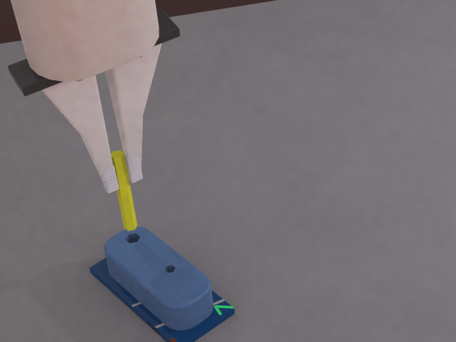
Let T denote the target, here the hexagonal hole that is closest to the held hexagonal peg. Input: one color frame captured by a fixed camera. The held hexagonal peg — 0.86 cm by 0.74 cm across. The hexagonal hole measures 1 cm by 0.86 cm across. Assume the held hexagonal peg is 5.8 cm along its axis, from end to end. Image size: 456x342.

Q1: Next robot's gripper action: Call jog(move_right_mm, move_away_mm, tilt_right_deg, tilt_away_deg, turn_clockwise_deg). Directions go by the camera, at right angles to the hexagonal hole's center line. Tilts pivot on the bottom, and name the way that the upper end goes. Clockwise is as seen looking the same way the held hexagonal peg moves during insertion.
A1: jog(0.0, 0.1, 0, 0, 0)
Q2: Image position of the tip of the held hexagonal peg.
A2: [130, 226]
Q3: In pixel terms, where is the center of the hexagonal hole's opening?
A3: [132, 238]
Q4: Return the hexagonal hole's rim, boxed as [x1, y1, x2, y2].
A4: [125, 233, 140, 243]
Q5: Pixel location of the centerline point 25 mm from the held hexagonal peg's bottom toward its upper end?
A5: [124, 196]
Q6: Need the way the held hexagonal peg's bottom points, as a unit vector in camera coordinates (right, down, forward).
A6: [0.07, 0.78, 0.62]
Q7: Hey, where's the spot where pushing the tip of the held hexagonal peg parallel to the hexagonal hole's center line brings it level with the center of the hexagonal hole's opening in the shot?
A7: [132, 238]
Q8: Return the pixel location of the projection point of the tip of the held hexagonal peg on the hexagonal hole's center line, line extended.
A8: [130, 226]
